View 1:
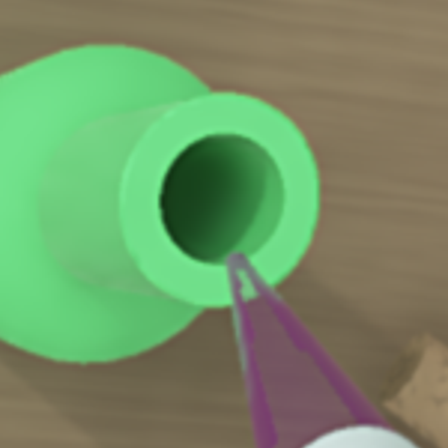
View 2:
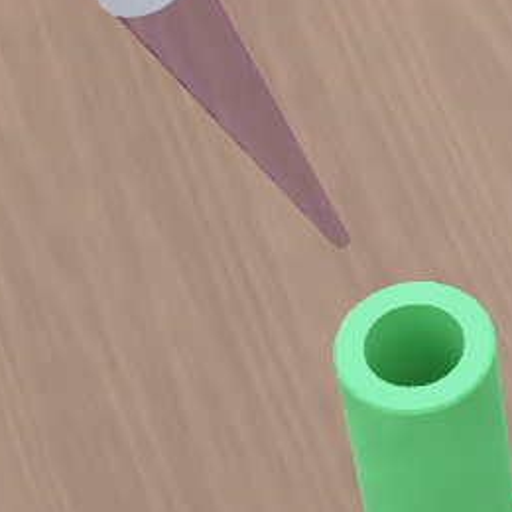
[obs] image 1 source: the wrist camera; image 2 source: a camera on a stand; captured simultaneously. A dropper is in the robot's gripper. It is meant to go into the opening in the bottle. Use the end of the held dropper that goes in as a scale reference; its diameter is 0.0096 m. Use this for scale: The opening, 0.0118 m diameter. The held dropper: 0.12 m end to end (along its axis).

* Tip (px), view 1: (236, 263)
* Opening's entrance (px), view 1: (222, 198)
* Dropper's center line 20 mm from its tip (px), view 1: (274, 346)
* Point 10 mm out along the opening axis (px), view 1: (248, 198)
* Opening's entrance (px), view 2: (414, 345)
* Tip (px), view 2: (341, 240)
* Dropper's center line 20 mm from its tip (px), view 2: (269, 141)
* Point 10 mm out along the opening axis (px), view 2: (406, 295)
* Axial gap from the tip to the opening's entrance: 20.1 mm
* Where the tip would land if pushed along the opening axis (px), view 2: (361, 343)
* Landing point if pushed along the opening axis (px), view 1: (184, 258)
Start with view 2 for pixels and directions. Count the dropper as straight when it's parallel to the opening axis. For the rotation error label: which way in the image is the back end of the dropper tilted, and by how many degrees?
Left, 16°
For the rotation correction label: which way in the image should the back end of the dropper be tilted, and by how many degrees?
Right, 16°
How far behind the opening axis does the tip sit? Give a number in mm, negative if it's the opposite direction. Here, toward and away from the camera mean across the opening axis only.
1.6
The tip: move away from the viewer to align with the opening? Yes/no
No
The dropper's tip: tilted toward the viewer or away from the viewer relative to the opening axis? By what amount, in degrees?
0°
